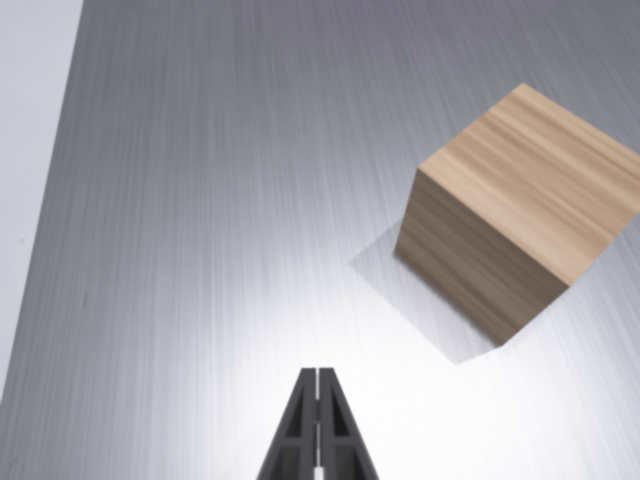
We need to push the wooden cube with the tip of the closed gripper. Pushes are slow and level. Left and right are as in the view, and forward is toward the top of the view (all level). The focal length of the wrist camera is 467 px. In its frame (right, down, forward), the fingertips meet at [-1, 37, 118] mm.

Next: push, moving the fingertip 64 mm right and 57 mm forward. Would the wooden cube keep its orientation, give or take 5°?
Yes.
